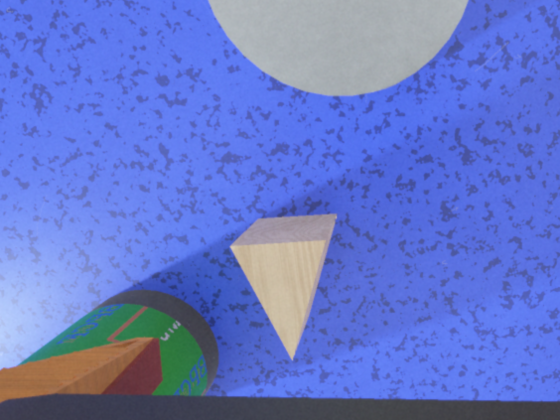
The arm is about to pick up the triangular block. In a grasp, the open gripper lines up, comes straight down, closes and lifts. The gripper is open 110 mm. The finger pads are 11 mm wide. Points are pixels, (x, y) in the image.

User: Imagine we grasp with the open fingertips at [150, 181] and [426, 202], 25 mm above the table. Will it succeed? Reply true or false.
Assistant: false
